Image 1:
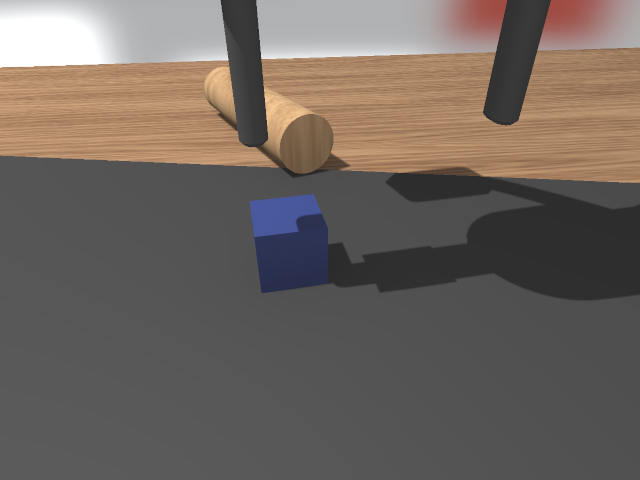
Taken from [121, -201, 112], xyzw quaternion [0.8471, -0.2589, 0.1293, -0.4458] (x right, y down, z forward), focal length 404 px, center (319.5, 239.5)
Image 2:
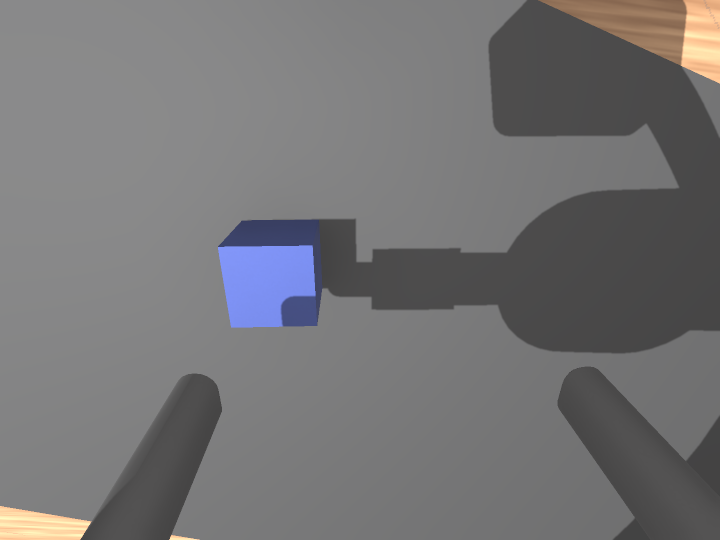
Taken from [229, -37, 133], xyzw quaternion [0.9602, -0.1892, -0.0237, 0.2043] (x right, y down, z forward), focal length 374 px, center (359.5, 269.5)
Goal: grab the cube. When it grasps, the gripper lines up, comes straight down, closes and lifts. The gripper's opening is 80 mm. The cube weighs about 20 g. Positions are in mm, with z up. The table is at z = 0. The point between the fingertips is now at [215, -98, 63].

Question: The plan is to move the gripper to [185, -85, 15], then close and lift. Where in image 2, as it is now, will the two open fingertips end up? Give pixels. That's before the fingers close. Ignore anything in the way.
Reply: [170, 298] and [398, 295]

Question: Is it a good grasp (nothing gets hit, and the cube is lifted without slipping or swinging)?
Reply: Yes

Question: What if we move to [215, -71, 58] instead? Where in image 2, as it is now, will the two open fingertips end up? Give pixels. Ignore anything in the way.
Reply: [167, 289] and [524, 285]

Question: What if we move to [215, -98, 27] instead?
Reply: [256, 314] and [499, 310]

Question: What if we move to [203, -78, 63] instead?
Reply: [130, 346] and [491, 340]

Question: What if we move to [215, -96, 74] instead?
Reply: [204, 420] and [582, 412]
